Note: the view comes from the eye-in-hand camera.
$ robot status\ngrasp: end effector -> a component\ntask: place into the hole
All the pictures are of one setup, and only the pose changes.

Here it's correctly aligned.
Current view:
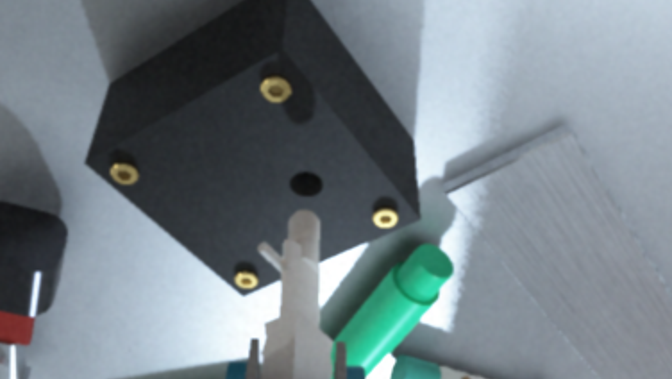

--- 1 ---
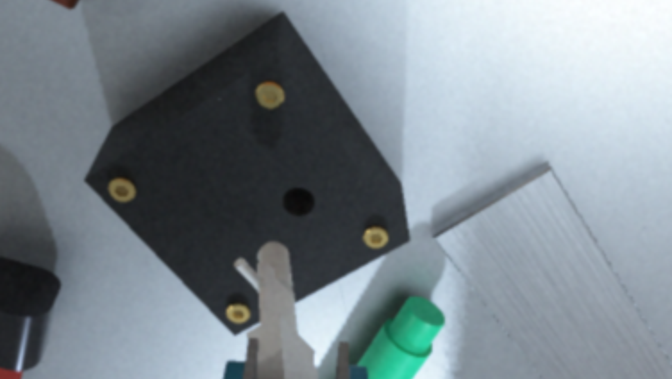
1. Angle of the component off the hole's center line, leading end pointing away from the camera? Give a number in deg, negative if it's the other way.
-1.1
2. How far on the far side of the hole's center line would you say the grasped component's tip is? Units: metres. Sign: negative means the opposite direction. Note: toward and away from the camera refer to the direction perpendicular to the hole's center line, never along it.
0.0056
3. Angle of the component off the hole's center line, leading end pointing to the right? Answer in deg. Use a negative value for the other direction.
-6.2
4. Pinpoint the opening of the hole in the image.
[298, 201]
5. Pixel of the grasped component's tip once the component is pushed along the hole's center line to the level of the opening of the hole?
[276, 222]

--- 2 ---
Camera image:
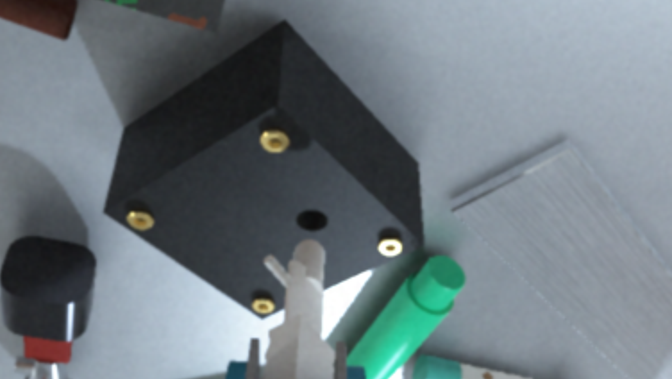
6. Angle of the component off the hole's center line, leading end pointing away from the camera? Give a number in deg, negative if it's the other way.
14.4
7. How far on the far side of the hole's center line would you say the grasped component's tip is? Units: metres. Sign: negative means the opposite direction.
-0.0028
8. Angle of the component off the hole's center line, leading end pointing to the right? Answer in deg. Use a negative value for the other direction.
1.3
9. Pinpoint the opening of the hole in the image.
[312, 220]
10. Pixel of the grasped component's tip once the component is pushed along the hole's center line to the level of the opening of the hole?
[311, 211]

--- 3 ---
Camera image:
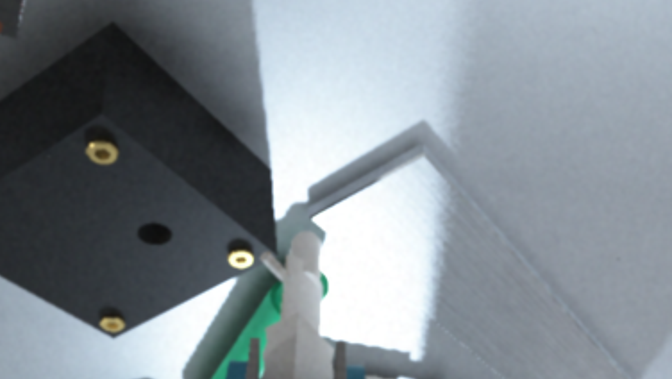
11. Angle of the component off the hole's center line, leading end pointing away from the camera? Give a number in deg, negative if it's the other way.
11.1
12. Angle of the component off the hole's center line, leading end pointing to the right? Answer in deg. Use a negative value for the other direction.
6.9
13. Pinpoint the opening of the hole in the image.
[154, 234]
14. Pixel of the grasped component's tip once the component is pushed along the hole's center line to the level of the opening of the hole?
[305, 221]

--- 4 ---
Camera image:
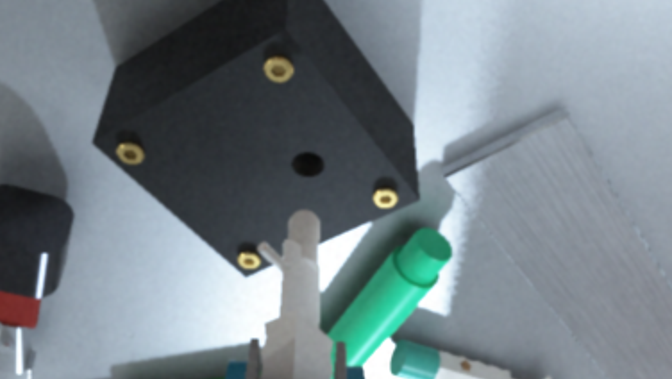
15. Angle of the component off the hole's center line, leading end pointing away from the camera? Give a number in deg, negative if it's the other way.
0.0
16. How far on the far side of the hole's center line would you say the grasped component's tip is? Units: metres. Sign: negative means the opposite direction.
0.0000
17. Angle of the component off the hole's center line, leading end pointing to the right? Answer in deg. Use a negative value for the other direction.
0.0
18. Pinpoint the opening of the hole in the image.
[308, 164]
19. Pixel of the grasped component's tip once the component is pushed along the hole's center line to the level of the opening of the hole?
[307, 164]

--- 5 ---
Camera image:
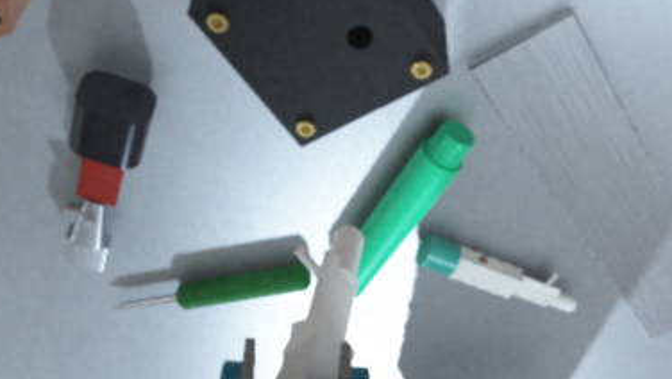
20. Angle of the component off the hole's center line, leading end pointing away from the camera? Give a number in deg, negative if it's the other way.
4.0
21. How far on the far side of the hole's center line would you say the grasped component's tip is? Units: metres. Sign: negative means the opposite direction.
0.0002
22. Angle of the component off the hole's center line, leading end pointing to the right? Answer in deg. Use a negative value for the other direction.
7.5
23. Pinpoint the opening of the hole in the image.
[359, 37]
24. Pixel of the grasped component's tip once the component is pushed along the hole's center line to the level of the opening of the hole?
[358, 38]

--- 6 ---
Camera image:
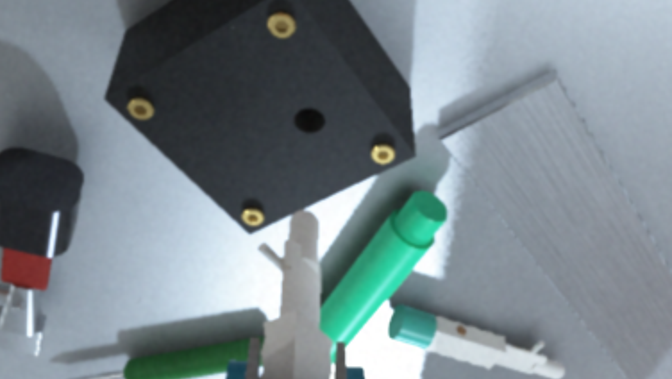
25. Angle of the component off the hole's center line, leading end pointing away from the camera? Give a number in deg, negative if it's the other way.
0.0
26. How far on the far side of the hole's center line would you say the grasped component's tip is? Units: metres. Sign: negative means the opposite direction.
0.0003
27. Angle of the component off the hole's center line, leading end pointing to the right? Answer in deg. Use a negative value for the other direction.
0.0
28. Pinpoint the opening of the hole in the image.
[309, 120]
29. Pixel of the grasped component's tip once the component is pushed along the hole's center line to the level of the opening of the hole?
[309, 122]
